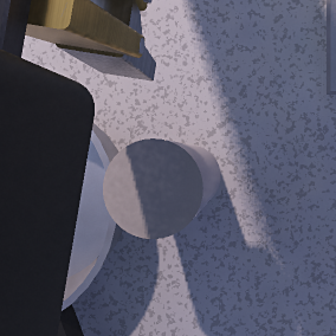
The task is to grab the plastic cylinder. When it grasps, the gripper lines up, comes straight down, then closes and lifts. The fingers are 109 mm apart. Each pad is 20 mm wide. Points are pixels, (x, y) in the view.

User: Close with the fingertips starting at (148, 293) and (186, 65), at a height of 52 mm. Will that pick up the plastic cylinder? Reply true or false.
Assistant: true
